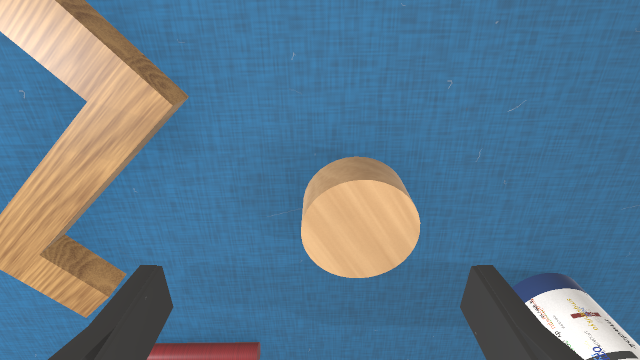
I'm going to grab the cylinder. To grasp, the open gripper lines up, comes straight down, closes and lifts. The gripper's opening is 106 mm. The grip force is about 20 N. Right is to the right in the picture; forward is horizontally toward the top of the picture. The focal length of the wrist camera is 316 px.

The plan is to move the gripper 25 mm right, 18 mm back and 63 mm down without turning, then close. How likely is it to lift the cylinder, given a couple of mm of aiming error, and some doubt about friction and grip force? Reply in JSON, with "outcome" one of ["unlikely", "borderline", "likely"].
{"outcome": "likely"}

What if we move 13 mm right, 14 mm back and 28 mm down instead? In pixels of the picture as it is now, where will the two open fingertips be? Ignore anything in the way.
[229, 263] and [460, 263]

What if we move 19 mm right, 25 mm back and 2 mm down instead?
[233, 330] and [498, 330]

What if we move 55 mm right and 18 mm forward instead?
[322, 246] and [638, 246]

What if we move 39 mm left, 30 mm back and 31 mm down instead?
[128, 284] and [346, 284]

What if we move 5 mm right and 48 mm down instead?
[219, 214] and [434, 214]

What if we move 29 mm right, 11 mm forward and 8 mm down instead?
[251, 248] and [541, 248]
